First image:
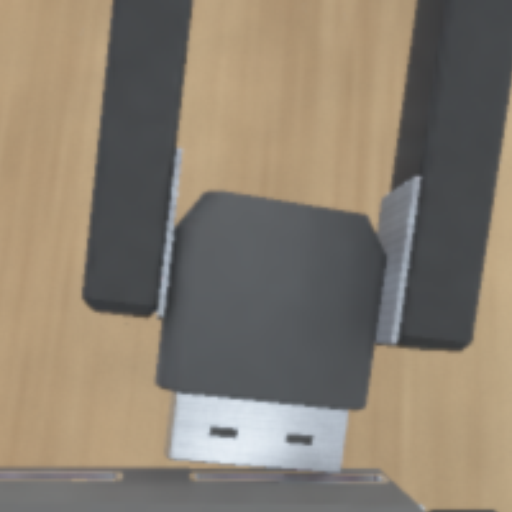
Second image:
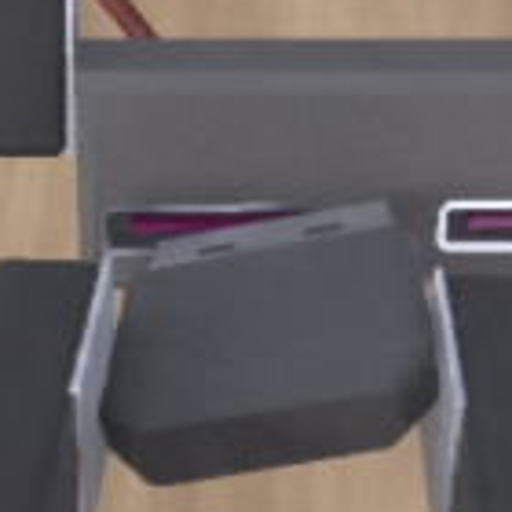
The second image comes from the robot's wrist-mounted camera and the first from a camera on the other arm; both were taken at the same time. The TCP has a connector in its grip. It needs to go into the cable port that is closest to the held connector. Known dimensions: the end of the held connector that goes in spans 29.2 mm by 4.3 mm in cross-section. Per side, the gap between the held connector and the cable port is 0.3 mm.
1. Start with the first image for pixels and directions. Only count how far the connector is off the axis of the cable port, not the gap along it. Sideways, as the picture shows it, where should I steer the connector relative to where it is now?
Further right
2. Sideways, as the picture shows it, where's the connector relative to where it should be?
Too far left
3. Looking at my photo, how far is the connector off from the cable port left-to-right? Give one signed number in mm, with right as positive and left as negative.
-5.7 mm
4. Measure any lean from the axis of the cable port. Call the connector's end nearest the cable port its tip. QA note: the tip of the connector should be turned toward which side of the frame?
Right
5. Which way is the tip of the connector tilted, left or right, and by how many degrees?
Left, 5 degrees
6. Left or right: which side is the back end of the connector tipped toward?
Right
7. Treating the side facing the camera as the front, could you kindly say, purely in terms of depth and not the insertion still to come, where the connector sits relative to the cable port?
In front of it
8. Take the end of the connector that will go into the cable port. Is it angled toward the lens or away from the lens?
Toward the lens
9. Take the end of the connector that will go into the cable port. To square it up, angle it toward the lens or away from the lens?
Away from the lens
